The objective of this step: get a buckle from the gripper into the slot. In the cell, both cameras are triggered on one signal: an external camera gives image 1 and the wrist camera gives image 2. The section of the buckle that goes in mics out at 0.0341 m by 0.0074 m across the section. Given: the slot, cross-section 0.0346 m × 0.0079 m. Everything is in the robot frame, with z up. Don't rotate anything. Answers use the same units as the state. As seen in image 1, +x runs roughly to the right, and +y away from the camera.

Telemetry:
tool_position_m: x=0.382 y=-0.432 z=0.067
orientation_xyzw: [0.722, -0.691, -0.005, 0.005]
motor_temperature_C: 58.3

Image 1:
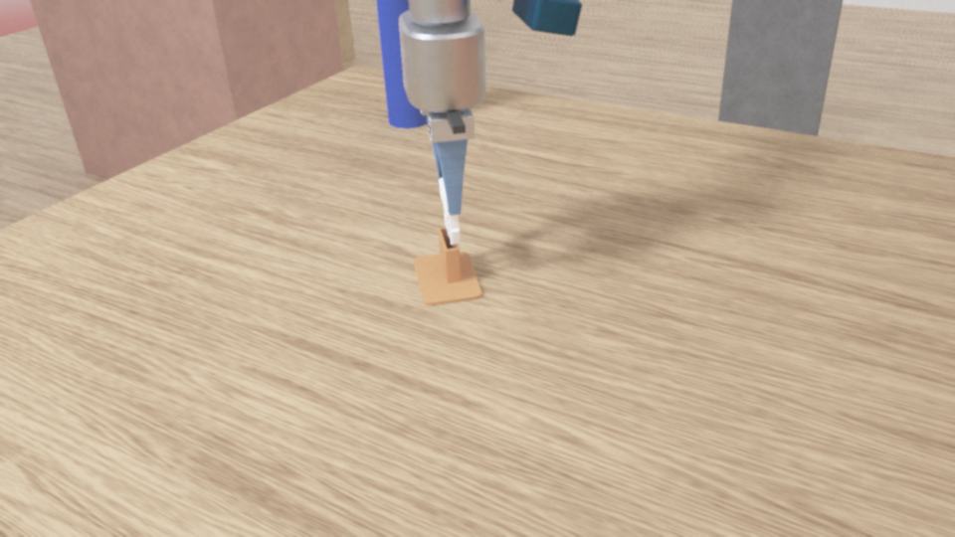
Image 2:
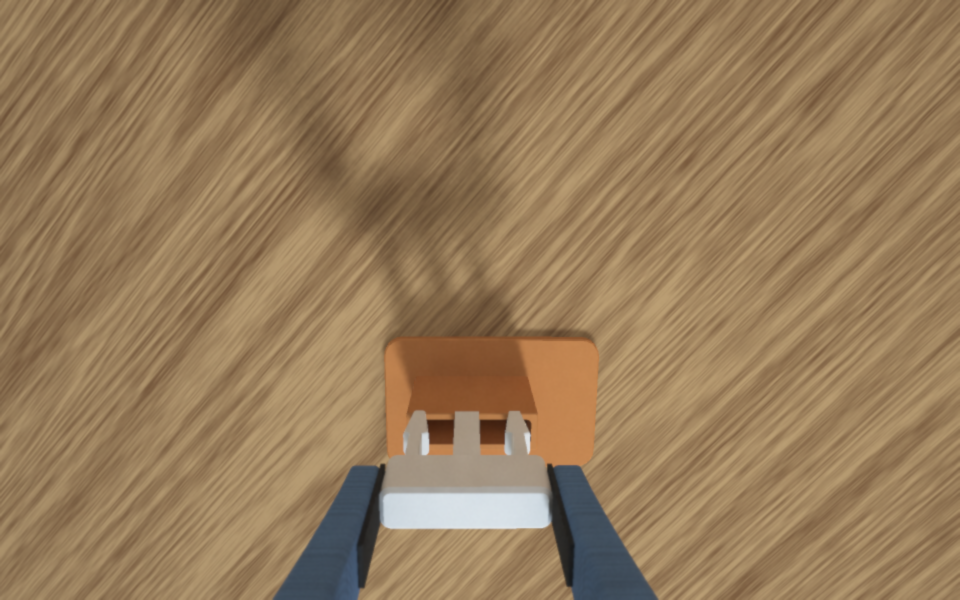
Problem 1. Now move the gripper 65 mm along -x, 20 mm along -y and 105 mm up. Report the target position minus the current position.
x=-0.065 y=-0.020 z=0.105
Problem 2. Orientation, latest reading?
[0.722, -0.691, -0.005, 0.005]
